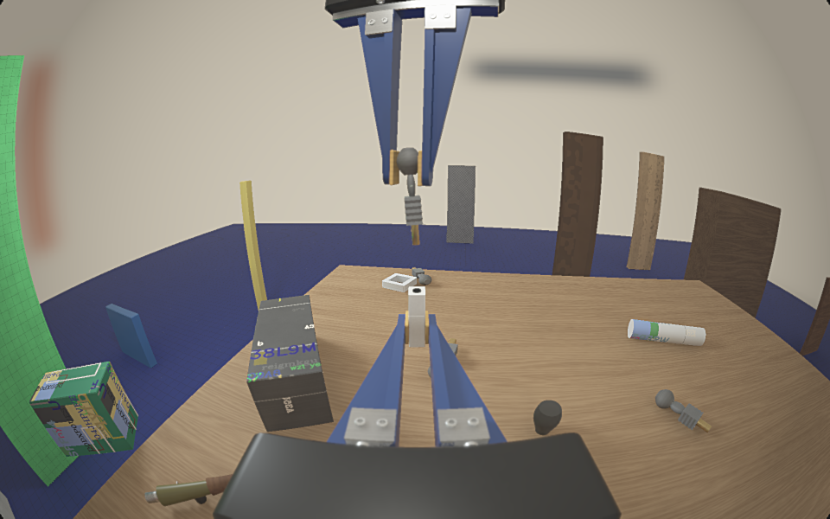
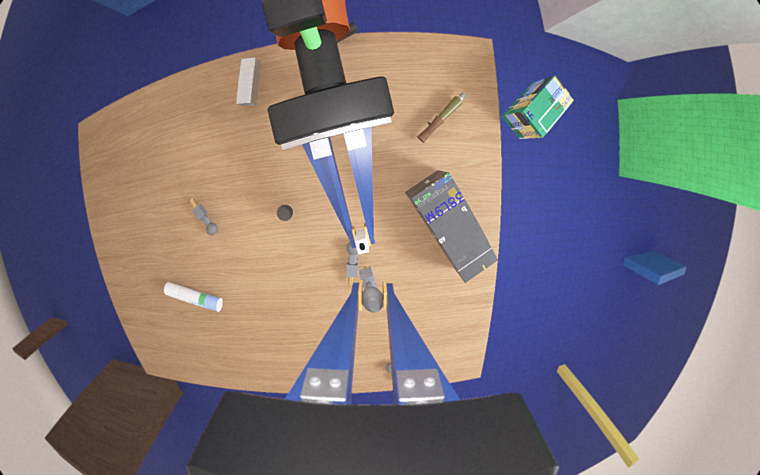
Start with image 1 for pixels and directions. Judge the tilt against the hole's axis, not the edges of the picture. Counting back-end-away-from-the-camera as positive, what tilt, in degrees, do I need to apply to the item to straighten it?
-2 degrees
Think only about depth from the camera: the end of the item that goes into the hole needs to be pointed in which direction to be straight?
Away from the camera
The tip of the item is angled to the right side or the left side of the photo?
It is angled to the right side.
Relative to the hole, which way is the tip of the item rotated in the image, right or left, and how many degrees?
Right, 4 degrees
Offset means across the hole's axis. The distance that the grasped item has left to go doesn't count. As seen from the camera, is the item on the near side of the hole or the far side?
far
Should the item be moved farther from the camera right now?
No
